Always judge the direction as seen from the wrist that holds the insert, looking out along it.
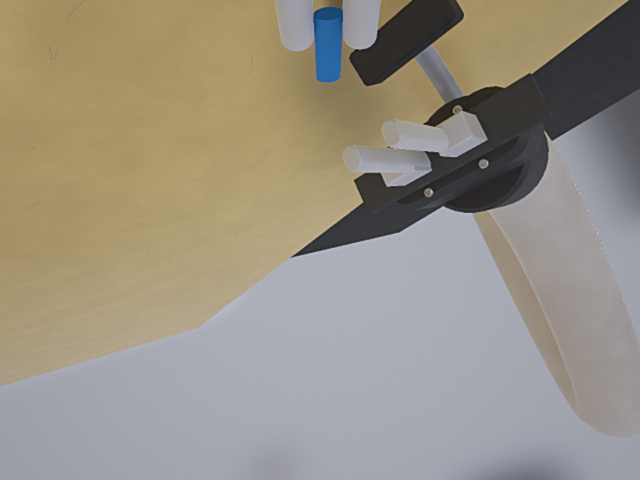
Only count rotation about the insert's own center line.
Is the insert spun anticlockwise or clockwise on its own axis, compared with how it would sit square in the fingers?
Anticlockwise
